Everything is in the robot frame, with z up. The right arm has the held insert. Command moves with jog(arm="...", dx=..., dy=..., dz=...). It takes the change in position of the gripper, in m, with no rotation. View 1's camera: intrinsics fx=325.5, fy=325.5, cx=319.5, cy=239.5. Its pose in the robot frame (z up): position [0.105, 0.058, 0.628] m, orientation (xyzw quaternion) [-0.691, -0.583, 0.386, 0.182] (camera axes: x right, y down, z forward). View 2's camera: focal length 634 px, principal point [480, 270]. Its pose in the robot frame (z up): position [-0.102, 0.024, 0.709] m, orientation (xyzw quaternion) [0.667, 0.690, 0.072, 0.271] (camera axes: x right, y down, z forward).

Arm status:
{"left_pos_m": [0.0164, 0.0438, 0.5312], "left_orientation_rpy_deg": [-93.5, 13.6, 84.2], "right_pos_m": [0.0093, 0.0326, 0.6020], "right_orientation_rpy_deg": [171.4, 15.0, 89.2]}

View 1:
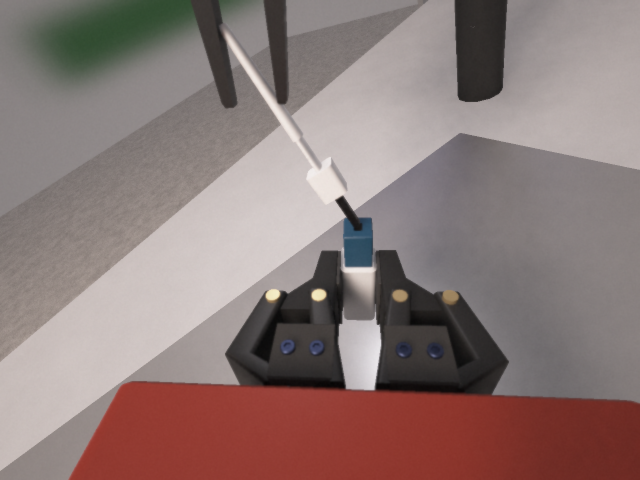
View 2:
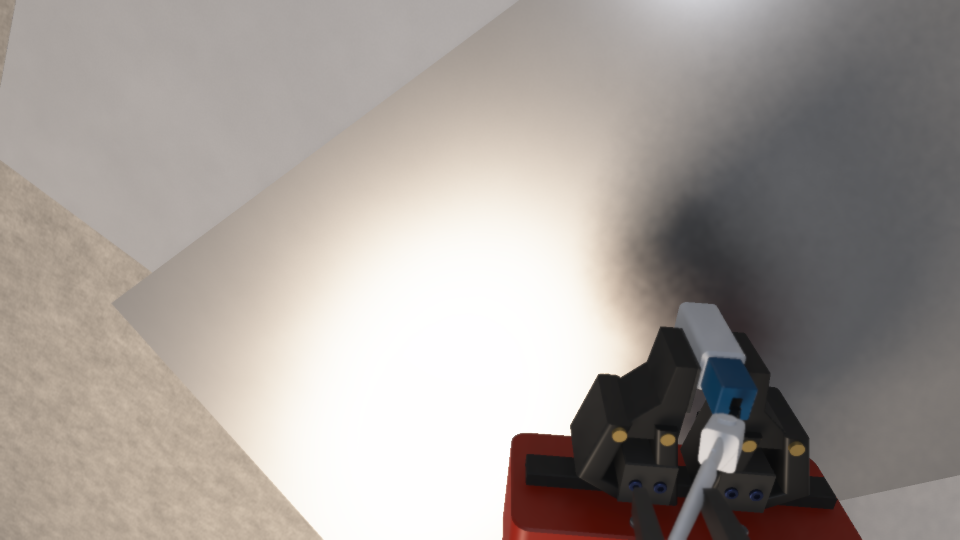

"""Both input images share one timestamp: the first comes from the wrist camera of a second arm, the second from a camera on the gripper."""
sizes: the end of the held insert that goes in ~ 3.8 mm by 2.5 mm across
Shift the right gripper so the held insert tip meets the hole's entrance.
jog(arm="right", dx=-0.0012, dy=-0.0001, dz=-0.0022)
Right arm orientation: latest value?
[171.4, 15.0, 89.2]
